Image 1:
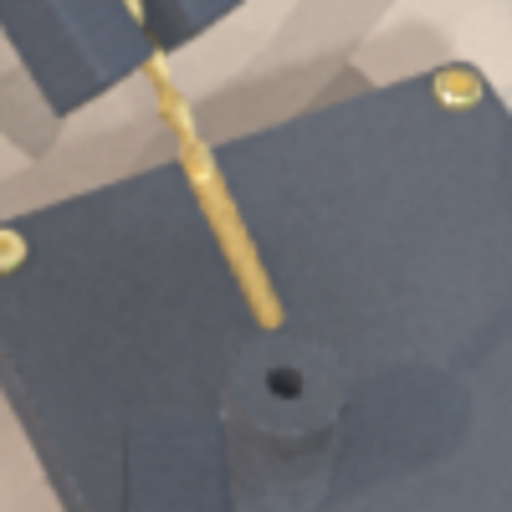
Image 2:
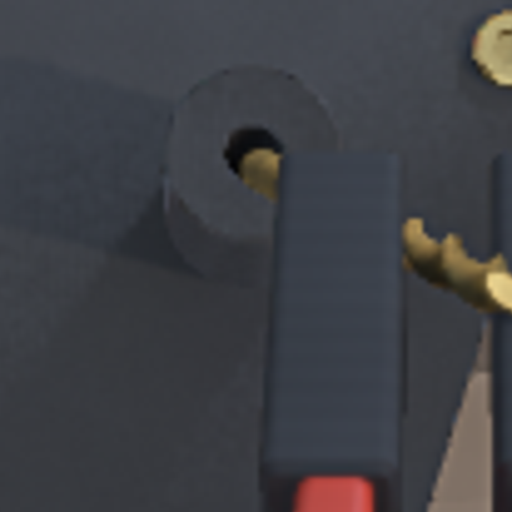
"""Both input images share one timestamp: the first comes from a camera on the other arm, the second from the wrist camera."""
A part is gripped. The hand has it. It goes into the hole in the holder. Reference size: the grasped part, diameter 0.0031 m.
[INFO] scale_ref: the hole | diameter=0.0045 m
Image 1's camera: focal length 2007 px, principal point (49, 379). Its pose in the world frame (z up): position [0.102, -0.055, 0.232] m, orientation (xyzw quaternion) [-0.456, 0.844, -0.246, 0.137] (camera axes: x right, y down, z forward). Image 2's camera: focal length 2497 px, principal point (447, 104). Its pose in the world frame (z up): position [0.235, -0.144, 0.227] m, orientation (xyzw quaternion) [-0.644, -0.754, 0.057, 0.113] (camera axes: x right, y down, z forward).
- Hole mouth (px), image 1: (286, 381)
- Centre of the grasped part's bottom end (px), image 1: (271, 319)
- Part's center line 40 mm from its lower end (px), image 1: (157, 76)
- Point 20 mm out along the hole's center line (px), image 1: (304, 281)
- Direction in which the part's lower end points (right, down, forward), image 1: [0.36, 0.58, 0.73]
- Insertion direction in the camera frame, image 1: [0.01, 0.54, 0.84]
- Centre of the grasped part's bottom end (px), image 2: (260, 169)
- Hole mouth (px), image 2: (253, 152)
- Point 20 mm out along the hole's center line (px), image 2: (259, 92)
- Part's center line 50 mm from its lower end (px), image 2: (462, 269)
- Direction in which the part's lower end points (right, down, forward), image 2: [-0.30, -0.09, 0.95]
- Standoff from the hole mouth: 9 mm
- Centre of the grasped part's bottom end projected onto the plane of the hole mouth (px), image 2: (257, 194)
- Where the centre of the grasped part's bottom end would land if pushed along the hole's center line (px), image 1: (264, 365)
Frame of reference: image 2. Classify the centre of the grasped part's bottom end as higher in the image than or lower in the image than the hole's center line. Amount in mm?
Lower, 3 mm
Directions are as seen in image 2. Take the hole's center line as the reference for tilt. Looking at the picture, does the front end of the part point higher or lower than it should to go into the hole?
higher
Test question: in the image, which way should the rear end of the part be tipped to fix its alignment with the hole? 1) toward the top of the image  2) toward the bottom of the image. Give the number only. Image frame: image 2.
1
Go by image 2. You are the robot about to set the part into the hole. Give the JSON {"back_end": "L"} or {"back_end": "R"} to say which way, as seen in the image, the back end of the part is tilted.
{"back_end": "R"}
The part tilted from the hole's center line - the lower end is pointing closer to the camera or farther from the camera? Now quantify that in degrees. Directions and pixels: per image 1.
Closer, 1 degree
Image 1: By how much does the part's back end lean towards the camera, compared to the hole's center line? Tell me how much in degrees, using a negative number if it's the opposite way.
-1
